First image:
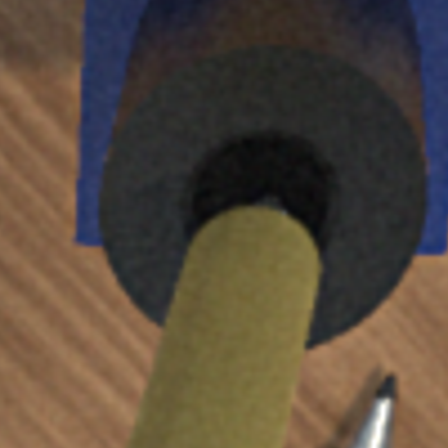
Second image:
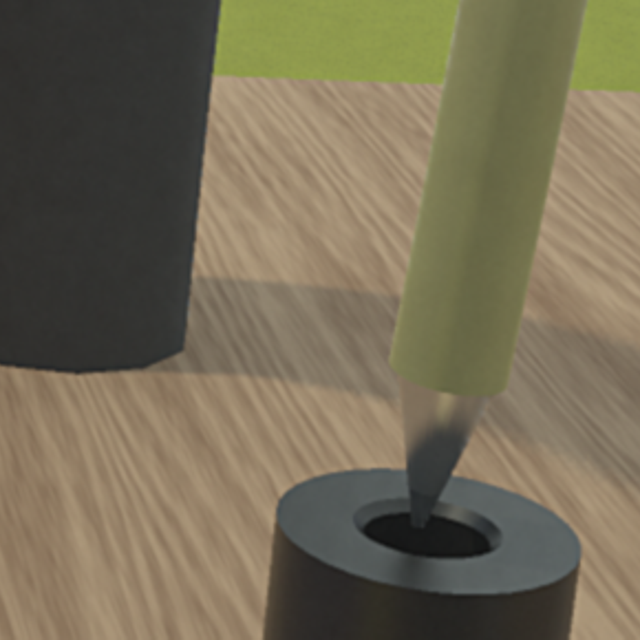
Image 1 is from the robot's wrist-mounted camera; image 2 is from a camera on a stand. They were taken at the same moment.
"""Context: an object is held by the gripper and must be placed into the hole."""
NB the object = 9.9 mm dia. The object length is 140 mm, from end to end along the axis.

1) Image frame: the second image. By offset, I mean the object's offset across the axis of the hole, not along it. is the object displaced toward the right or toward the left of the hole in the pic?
toward the left
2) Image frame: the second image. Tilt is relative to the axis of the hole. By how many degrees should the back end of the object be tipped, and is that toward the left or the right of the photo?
4°, toward the left.
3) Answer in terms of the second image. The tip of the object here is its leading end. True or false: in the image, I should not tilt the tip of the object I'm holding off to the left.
True
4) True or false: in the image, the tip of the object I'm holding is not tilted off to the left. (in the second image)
False
